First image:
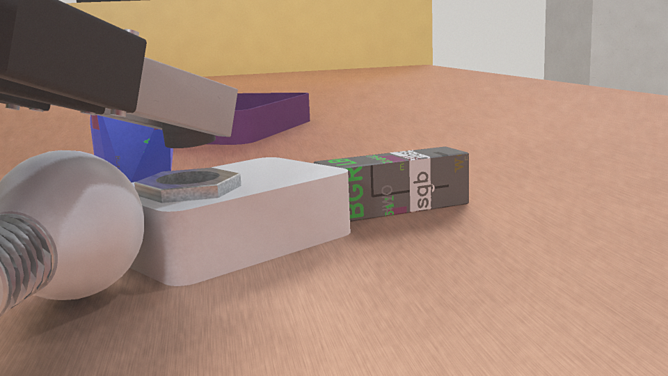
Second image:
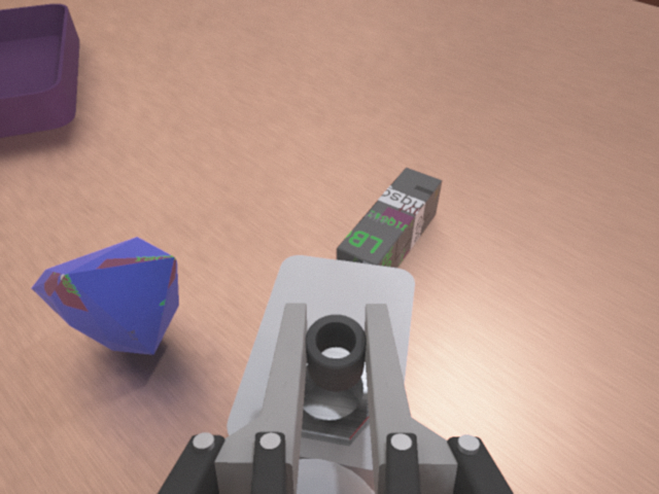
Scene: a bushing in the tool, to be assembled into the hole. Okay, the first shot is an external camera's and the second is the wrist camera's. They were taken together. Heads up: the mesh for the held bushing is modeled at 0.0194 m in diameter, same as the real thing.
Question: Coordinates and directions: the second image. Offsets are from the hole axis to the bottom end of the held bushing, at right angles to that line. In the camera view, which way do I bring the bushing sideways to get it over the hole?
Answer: To the left
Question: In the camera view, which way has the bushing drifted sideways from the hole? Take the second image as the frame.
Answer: To the right
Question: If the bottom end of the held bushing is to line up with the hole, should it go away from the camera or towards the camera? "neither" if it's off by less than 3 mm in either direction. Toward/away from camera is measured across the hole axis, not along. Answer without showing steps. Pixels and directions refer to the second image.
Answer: neither
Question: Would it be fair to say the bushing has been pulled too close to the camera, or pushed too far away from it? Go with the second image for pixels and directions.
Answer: pushed
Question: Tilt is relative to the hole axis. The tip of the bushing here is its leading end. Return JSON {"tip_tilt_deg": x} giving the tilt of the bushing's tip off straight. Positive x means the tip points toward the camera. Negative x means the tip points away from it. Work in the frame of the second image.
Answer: {"tip_tilt_deg": -5}
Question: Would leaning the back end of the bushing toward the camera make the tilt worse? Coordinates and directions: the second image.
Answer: Yes
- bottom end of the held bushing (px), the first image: (190, 142)
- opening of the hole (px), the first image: (188, 177)
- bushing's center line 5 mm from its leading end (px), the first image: (188, 129)
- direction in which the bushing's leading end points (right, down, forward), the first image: [0.09, 0.95, 0.29]
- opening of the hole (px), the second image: (329, 387)
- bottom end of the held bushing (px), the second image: (335, 364)
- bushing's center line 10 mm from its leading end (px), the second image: (335, 350)
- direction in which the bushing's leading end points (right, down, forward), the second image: [0.01, 0.62, 0.78]
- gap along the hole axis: 1.40 cm
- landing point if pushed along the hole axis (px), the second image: (335, 385)
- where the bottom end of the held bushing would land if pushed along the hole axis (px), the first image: (193, 177)
